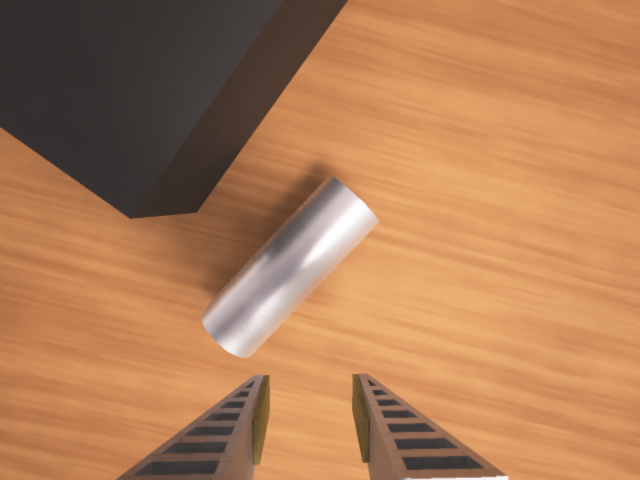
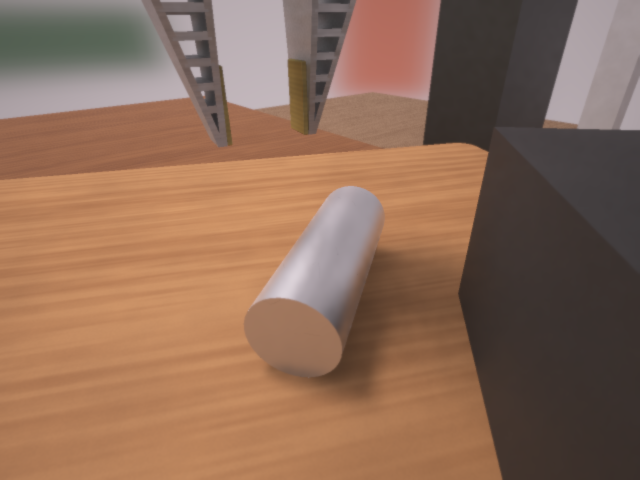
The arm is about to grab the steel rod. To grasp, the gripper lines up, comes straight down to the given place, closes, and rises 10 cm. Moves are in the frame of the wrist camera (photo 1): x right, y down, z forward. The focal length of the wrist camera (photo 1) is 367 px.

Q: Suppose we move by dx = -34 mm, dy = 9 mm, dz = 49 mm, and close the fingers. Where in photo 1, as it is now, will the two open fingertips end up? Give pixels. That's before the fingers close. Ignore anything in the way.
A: (220, 372) and (282, 371)

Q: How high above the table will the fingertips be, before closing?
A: 17 mm

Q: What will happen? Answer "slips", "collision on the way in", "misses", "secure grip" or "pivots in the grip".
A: misses
